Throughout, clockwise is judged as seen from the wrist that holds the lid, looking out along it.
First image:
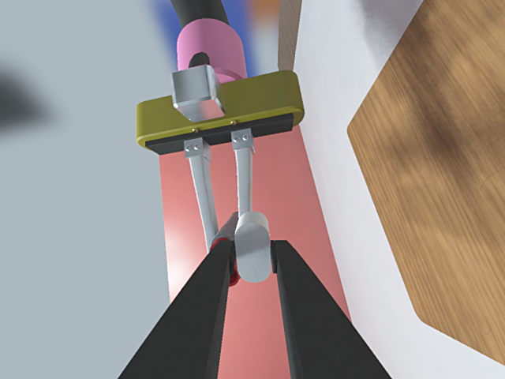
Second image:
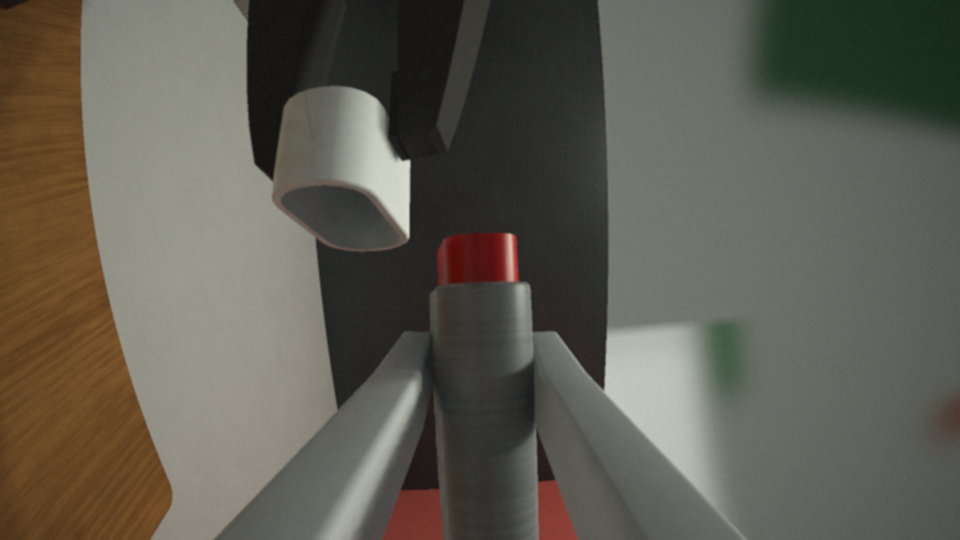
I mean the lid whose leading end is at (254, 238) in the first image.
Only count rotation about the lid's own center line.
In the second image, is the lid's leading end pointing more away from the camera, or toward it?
Toward
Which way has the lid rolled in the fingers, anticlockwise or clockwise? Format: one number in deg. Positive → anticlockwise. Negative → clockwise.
+3
